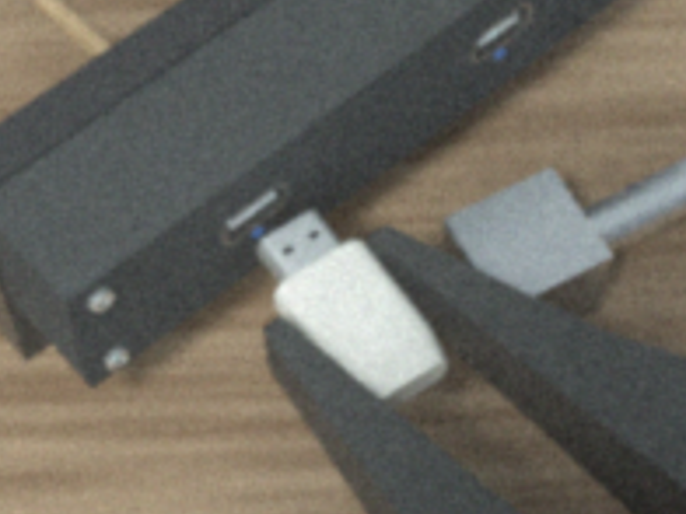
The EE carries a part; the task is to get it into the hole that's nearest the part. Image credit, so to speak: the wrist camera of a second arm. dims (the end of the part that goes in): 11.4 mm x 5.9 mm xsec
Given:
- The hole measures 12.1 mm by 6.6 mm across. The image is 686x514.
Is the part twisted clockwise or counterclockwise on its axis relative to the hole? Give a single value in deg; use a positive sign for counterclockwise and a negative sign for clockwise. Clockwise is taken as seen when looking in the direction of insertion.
-2
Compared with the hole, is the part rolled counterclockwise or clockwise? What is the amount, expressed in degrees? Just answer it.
clockwise, 2 deg
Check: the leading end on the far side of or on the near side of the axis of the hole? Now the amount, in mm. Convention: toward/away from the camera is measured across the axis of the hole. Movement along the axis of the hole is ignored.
far side, 2 mm
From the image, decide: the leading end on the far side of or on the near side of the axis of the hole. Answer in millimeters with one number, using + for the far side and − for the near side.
2
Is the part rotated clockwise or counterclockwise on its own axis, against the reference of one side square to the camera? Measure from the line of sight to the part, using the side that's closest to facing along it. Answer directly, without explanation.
clockwise
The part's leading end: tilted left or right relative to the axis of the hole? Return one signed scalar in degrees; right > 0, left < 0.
6
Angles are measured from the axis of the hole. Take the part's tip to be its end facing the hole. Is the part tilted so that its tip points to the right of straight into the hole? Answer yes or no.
yes
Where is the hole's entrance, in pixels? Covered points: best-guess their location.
(255, 213)
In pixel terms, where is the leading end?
(286, 232)
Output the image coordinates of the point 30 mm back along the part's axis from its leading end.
(394, 370)
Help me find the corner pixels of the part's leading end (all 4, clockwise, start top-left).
(256, 241), (315, 206), (315, 223), (257, 258)
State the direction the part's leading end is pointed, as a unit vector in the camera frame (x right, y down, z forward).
[-0.60, -0.74, 0.32]
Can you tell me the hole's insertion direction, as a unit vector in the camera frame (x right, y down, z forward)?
[-0.67, -0.67, 0.32]
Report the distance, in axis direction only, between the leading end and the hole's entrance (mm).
5 mm
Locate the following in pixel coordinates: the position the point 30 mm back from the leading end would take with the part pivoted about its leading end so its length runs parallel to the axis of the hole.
(408, 358)
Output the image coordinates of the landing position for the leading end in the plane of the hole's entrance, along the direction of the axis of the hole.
(266, 211)
